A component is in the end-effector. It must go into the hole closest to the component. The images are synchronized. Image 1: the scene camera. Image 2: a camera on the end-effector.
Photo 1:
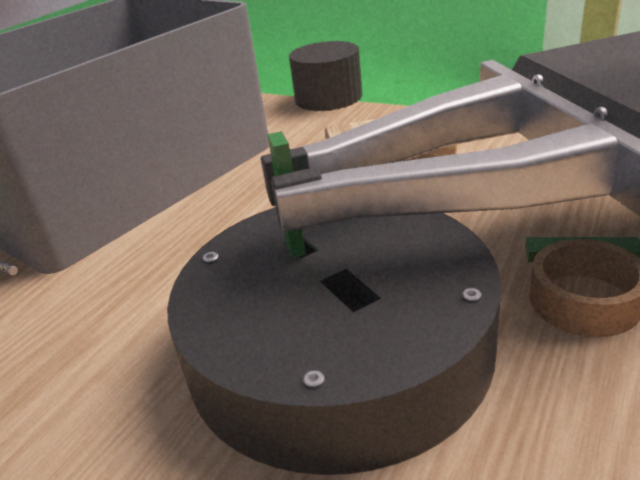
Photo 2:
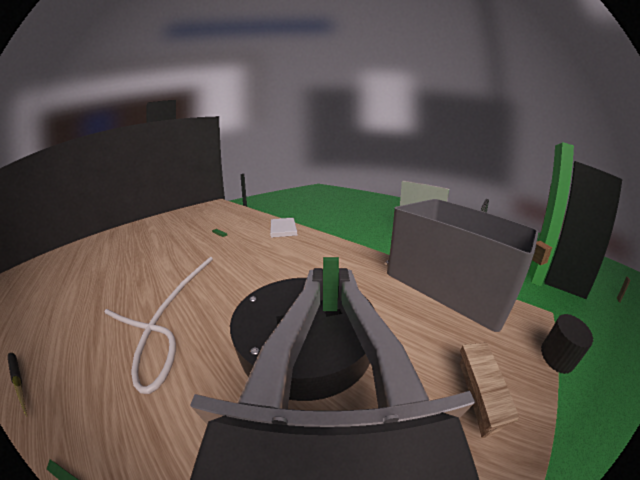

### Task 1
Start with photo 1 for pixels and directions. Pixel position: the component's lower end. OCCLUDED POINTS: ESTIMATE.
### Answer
(295, 248)

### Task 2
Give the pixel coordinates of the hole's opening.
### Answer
(300, 246)

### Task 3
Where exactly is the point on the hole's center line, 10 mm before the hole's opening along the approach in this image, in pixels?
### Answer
(296, 221)

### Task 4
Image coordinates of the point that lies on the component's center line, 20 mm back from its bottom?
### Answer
(287, 196)

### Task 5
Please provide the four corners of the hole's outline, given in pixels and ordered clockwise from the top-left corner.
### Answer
(285, 242), (300, 236), (316, 250), (301, 257)

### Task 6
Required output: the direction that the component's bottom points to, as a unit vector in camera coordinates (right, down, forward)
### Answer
[0.11, 0.83, 0.55]

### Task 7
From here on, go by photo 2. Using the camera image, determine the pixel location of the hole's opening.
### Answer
(333, 312)

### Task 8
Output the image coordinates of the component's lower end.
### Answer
(330, 308)

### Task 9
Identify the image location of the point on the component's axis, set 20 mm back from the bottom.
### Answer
(330, 285)

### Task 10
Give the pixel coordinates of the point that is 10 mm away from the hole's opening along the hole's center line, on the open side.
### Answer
(333, 300)

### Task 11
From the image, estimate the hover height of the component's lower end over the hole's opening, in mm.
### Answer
1 mm

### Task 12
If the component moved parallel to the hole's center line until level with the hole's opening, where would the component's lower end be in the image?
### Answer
(330, 310)

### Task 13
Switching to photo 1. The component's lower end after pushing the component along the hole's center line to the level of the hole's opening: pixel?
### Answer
(296, 251)

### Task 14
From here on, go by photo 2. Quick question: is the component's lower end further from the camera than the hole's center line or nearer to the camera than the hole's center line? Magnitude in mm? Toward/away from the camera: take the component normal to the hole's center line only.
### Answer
Further, 2 mm

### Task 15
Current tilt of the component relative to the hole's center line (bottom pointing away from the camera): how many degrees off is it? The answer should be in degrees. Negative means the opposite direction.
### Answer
0

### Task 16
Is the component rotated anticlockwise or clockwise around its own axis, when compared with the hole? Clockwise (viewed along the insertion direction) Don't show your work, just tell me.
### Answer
Clockwise

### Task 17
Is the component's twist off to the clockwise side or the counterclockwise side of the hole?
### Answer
clockwise
